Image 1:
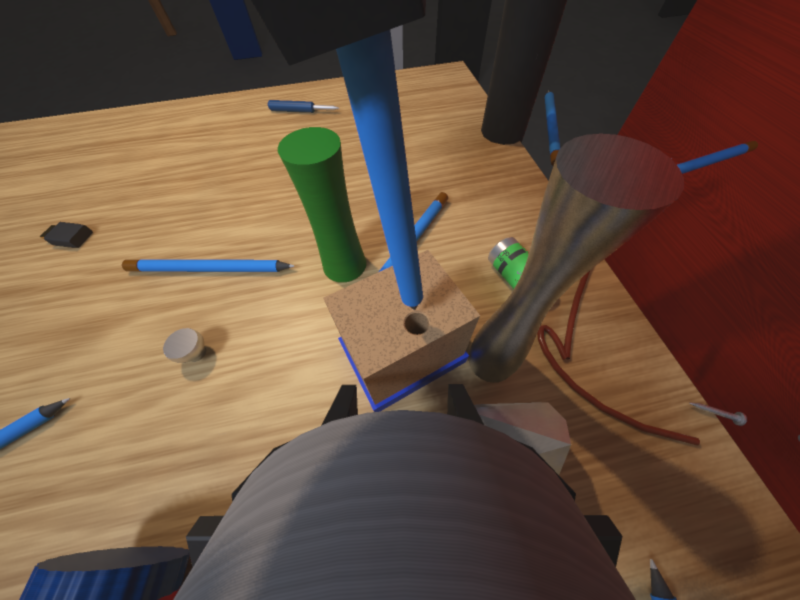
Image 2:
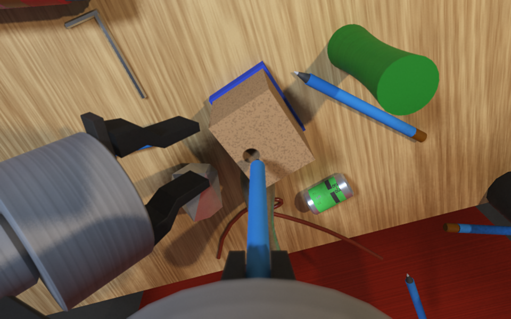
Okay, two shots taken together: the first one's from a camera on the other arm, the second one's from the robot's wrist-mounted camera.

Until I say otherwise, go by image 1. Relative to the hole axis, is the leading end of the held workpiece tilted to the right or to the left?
right
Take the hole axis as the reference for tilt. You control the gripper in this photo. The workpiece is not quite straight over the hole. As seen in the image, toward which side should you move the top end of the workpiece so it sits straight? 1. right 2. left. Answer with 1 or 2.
1
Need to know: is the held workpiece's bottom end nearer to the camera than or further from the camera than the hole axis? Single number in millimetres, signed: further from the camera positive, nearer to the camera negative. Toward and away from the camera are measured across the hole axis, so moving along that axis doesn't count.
4
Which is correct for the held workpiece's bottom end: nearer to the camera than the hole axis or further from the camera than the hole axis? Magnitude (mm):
further, 4 mm
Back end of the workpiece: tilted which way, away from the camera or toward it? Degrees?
Toward the camera, 3°
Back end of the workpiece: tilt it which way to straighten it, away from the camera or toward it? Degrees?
Away from the camera, 3°
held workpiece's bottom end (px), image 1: (414, 309)
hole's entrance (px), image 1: (417, 322)
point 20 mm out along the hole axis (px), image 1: (417, 301)
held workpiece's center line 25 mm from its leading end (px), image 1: (409, 282)
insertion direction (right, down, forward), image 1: [0.03, 0.51, 0.86]
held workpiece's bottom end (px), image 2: (257, 158)
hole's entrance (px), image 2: (251, 156)
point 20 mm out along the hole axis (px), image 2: (252, 171)
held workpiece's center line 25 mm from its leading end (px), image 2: (257, 175)
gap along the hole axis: 6 mm
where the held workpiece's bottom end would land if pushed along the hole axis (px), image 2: (256, 154)
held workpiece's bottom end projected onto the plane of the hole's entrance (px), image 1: (414, 315)
